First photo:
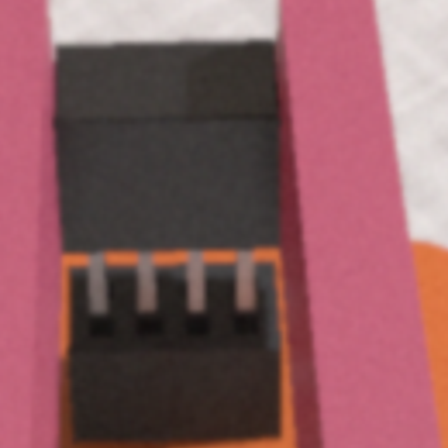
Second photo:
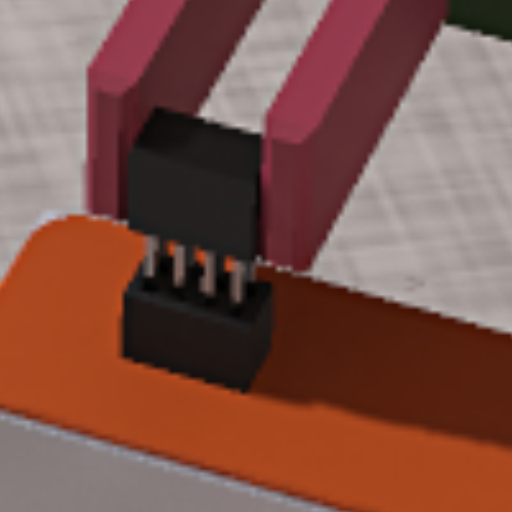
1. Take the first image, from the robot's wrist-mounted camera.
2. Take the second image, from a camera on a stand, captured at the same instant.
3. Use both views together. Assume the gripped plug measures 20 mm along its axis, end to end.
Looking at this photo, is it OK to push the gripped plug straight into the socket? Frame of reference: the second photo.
Yes. It's lined up and straight, so guide it straight in.
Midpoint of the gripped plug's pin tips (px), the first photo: (171, 286)
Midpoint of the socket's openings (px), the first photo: (173, 306)
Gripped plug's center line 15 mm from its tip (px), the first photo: (167, 135)
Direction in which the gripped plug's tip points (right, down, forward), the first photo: [0.05, 0.80, 0.60]
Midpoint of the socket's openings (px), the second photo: (198, 289)
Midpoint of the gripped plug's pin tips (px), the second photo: (199, 276)
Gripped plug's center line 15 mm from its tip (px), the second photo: (203, 178)
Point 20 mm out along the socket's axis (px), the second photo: (203, 158)
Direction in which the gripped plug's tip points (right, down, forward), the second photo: [0.01, 0.77, 0.64]
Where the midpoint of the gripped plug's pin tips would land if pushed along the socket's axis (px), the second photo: (199, 289)
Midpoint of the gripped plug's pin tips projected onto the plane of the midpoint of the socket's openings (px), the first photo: (172, 306)
